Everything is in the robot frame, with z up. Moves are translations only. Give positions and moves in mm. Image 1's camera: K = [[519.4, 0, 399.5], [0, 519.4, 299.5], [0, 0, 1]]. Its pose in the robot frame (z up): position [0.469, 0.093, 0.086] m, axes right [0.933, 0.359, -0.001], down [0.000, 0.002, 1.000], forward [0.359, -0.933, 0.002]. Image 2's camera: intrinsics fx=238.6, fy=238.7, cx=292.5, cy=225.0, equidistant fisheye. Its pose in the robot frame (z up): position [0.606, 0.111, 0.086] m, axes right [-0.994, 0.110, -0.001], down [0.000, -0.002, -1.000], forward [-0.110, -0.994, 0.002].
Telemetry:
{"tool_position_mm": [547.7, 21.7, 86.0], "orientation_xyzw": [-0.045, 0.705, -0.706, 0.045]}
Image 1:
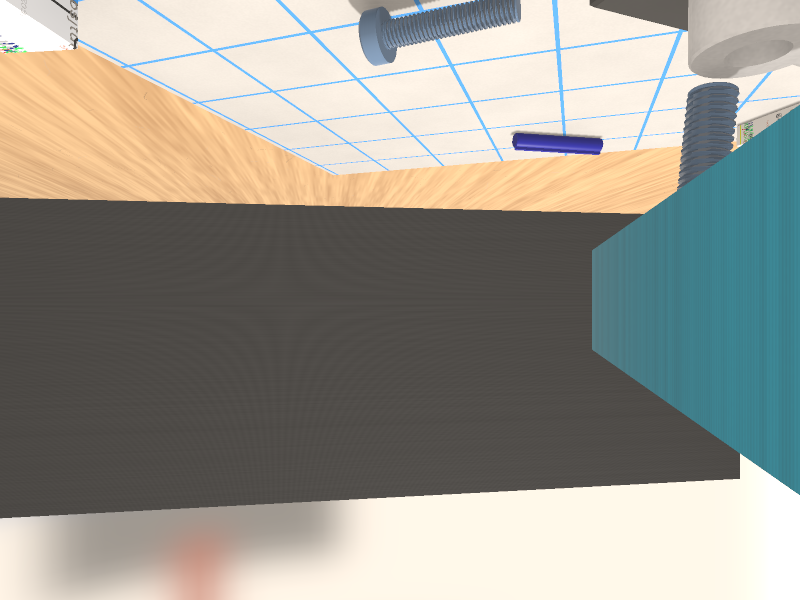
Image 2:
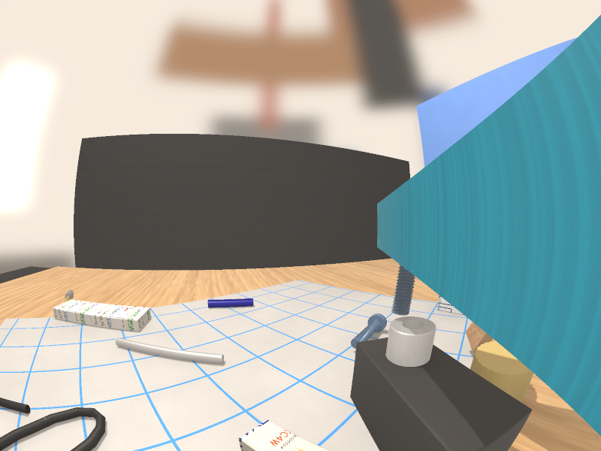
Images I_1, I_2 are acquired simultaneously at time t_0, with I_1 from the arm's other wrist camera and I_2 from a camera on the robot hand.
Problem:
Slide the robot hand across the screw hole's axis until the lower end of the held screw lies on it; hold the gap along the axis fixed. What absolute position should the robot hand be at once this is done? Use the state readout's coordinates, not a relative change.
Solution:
[546.3, 30.3, 86.0]
